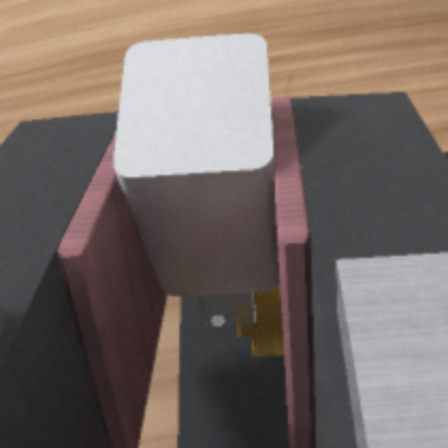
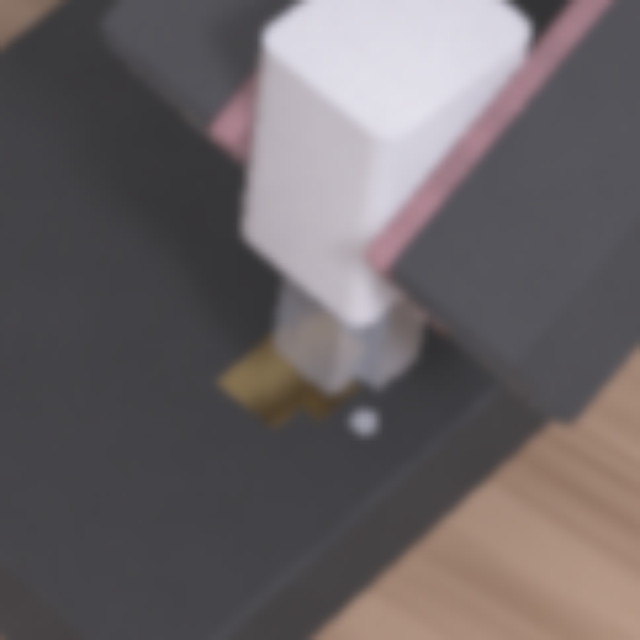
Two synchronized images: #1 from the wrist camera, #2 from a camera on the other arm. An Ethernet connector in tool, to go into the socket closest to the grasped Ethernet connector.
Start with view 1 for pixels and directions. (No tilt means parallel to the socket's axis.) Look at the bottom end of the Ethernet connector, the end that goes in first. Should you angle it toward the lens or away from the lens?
toward

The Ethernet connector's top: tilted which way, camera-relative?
Toward the camera.

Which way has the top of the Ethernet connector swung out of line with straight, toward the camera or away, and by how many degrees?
Toward the camera, 4°

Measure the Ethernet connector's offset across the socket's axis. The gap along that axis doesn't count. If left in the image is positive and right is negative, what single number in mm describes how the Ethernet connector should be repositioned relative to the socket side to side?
-5.7 mm

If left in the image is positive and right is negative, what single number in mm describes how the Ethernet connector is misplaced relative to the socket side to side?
+5.7 mm

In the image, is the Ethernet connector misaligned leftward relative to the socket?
Yes
